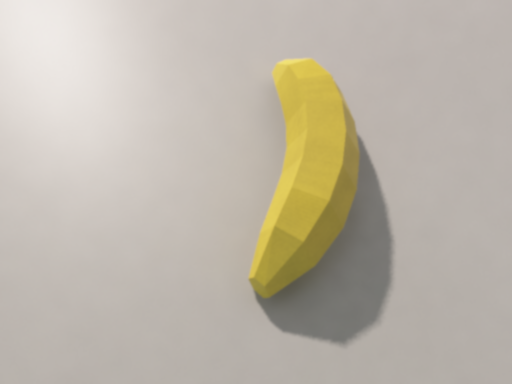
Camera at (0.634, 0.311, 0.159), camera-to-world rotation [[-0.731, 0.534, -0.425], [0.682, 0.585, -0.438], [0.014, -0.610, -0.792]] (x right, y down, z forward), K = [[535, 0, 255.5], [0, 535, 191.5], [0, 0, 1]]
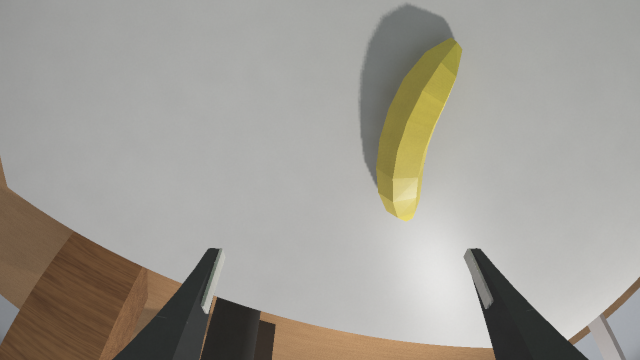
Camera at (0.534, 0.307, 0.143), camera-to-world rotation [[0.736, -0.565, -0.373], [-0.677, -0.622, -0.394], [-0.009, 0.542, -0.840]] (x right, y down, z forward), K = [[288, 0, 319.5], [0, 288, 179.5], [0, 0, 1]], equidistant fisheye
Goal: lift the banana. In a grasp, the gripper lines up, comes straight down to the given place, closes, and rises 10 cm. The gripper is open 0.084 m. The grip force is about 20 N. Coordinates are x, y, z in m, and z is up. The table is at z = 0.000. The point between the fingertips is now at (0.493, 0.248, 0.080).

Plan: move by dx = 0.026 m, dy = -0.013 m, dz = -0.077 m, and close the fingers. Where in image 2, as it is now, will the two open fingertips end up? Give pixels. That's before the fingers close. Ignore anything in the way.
(312, 135) and (458, 141)

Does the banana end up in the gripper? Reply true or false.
true
